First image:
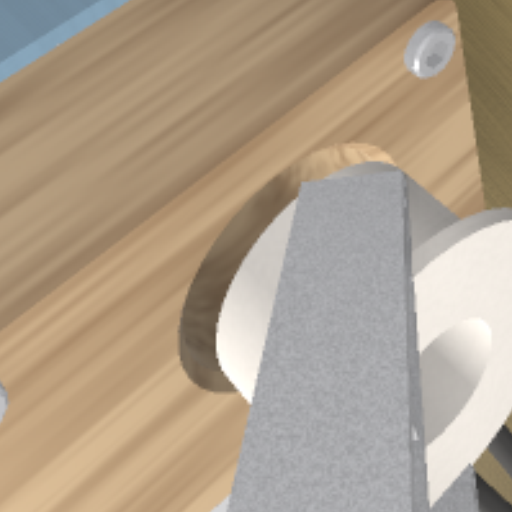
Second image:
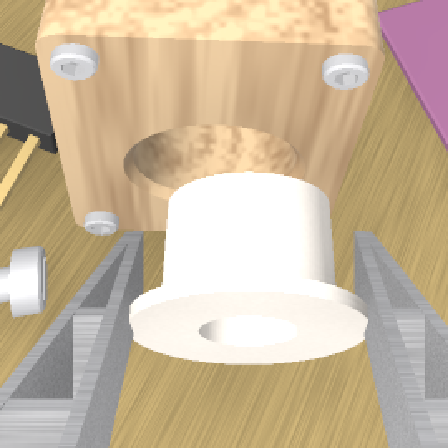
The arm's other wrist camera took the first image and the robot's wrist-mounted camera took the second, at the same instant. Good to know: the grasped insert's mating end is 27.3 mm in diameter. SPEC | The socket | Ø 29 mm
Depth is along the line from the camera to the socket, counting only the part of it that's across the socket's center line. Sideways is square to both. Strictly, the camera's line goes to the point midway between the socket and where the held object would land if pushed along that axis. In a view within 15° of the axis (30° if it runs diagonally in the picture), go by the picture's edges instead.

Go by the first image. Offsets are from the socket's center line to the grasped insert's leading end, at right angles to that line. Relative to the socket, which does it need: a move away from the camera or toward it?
away
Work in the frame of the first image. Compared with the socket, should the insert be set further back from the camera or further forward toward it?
Further back
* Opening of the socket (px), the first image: (298, 267)
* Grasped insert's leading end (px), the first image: (322, 274)
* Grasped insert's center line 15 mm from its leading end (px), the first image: (415, 366)
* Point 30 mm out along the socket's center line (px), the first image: (483, 454)
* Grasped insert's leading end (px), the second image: (248, 207)
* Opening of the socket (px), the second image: (214, 169)
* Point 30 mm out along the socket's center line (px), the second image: (207, 372)
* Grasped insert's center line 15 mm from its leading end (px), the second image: (248, 307)
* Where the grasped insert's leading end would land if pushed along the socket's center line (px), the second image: (248, 169)
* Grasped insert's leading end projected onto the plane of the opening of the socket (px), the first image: (286, 237)
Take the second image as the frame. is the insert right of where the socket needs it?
yes
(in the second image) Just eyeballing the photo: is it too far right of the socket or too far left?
It's too far right.
